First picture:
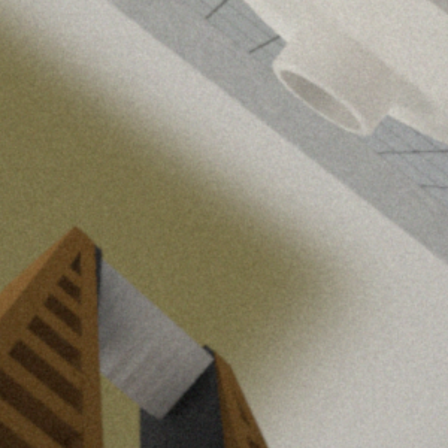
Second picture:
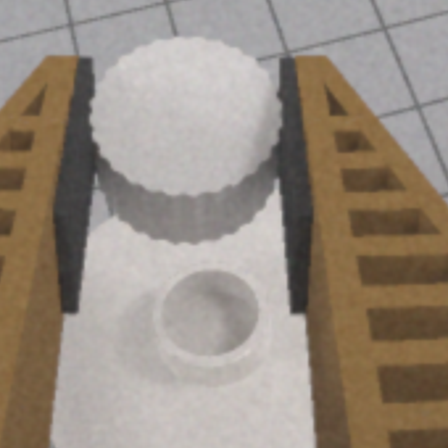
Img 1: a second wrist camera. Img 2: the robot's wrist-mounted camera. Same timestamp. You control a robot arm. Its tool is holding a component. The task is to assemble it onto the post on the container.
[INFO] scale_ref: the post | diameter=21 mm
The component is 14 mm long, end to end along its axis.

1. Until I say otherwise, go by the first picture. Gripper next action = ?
Tilt the component's tail end 4.4° right and 3.3° away from the camera, pivoting on its leading end. Shift the component 1.3 mm right and 1.0 mm towards the camera. Then guide it straight on.
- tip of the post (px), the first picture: x=320, y=100
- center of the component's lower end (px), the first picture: x=155, y=306
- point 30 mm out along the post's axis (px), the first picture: x=216, y=238
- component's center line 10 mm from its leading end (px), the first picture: x=117, y=350
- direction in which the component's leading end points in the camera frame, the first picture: [0.66, -0.74, 0.09]
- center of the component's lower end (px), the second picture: x=187, y=165
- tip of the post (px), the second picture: x=209, y=312
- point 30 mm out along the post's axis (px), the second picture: x=192, y=228
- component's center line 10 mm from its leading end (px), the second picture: x=186, y=127
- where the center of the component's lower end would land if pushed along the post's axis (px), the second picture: x=214, y=304
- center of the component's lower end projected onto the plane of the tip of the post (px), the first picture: x=313, y=97
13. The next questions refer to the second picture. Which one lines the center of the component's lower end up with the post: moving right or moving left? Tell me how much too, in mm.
1.0 mm left
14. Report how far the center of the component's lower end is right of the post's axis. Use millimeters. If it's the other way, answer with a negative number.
1.0
